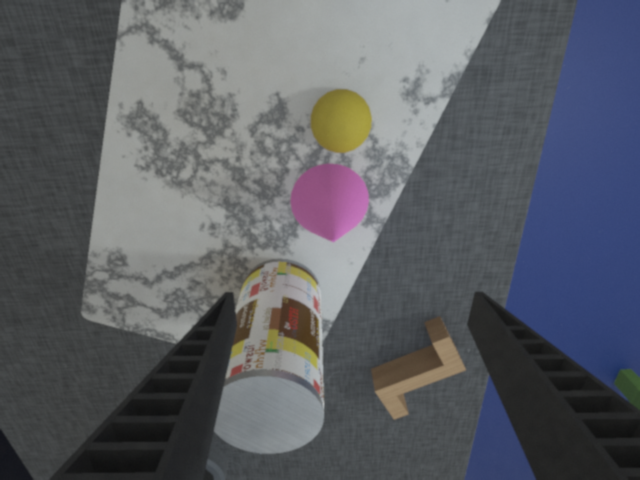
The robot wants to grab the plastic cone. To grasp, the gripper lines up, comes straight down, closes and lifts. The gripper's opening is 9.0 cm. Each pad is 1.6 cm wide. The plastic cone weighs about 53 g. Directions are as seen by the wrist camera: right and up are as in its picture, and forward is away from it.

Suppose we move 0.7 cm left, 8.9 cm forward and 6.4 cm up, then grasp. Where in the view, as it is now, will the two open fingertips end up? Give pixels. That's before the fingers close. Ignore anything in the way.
(256, 178) and (402, 178)

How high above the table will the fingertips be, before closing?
4.3 cm

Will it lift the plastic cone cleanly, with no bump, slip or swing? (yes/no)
no
